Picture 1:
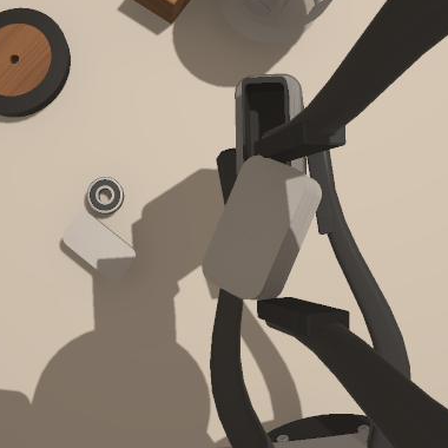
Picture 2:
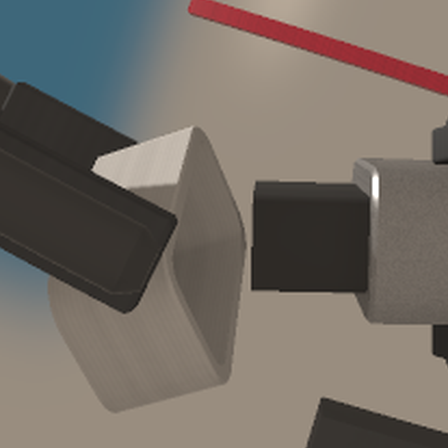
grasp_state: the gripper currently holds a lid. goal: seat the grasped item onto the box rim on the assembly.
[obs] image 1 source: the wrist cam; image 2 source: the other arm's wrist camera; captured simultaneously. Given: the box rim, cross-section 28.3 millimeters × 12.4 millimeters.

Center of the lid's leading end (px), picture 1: (272, 232)
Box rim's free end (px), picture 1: (265, 127)
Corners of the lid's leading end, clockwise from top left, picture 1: (269, 162), (327, 184), (276, 305), (220, 277)
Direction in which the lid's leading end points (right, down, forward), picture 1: [0.39, 0.15, 0.91]
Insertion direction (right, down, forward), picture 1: [0.07, -0.03, 1.00]
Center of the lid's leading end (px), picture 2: (211, 245)
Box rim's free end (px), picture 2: (253, 231)
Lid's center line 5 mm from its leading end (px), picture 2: (170, 257)
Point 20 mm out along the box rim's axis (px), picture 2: (110, 227)
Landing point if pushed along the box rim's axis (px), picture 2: (249, 246)
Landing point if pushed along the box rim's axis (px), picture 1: (273, 231)
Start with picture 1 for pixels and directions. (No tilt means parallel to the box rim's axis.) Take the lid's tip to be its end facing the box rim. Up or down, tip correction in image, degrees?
Up 10.2°
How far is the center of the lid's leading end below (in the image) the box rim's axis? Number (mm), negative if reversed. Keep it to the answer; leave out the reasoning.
28
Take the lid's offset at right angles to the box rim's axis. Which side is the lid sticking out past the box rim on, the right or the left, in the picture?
right
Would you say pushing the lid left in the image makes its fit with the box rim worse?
No
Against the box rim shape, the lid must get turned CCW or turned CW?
CCW
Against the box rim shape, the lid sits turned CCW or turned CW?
CW
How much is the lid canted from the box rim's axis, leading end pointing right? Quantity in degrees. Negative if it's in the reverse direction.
18.9
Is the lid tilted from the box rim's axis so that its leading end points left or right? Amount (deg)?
Right, 18.9°
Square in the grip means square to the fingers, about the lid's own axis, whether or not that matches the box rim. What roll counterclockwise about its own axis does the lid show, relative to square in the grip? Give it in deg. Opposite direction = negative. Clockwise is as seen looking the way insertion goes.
-23.0
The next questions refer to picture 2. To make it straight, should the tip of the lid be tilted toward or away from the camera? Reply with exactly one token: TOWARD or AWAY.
AWAY
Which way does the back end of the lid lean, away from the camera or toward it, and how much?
Away from the camera, 13.5 degrees.
